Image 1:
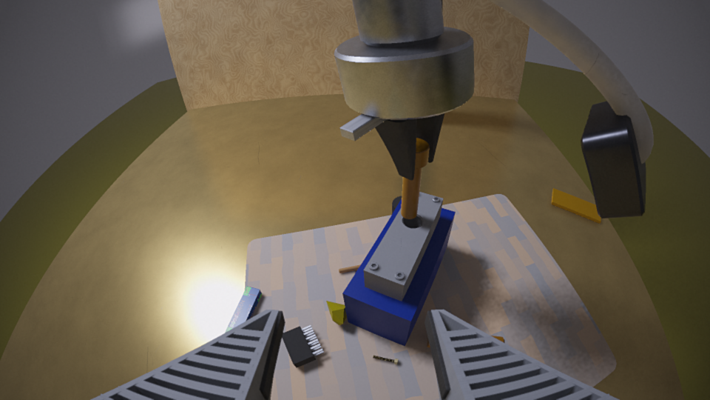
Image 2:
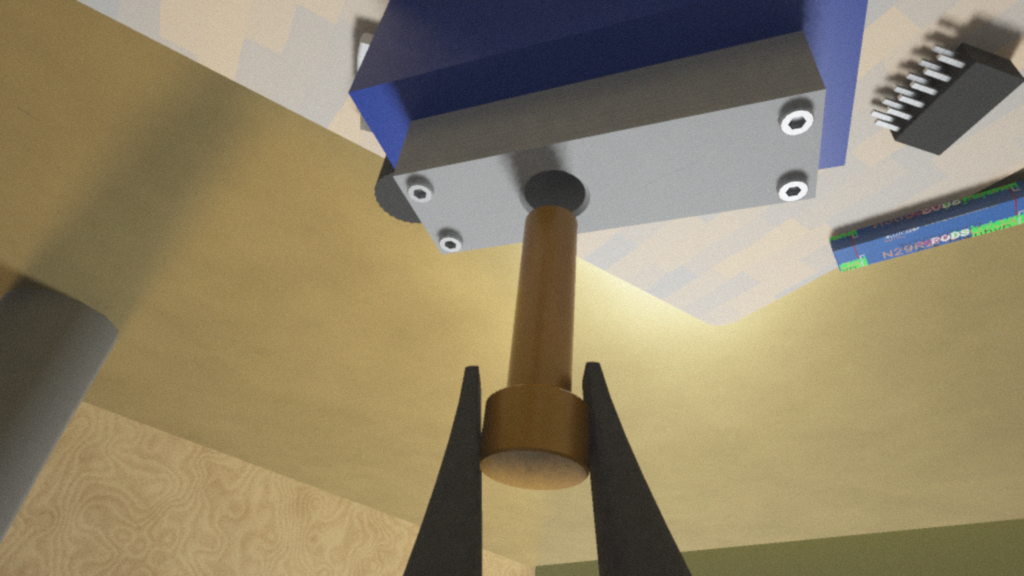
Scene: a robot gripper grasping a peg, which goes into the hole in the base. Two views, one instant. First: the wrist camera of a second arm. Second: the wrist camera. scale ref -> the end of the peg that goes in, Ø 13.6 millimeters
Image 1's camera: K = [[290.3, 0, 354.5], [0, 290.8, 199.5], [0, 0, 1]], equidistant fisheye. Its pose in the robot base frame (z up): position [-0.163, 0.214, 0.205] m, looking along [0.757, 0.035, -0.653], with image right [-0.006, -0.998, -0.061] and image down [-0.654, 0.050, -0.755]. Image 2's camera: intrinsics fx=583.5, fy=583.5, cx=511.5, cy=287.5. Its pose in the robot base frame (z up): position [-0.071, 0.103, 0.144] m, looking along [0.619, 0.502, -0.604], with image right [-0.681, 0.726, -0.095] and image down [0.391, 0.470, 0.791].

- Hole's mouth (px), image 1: [412, 220]
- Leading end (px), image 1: [408, 215]
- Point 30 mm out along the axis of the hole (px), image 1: [415, 192]
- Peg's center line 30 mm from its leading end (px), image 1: [411, 186]
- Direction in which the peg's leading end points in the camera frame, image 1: [0.06, 0.76, 0.65]
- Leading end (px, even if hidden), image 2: [551, 218]
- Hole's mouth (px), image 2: [554, 196]
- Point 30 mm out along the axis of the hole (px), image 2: [547, 290]
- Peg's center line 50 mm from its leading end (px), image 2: [538, 392]
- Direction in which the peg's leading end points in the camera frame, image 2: [0.09, -0.79, 0.60]
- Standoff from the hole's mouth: 3.2 mm
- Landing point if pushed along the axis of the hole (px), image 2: [552, 210]
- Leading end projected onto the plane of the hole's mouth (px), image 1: [408, 217]
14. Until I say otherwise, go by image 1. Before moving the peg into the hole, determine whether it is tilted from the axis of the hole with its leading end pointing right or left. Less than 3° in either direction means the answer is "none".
none
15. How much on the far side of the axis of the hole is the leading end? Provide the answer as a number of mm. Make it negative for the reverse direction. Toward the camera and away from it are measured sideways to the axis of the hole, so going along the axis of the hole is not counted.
2.9
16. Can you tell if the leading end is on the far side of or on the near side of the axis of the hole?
Far side
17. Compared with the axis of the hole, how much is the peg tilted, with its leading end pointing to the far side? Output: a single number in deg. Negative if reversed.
0
